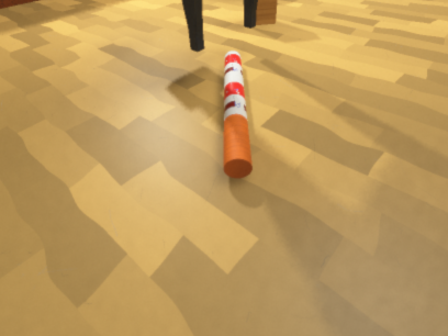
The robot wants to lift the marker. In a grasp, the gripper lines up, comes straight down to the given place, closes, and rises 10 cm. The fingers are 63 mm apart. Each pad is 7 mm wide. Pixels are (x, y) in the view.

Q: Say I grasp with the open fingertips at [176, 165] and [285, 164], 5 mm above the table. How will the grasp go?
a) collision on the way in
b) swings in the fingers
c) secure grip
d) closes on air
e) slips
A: c
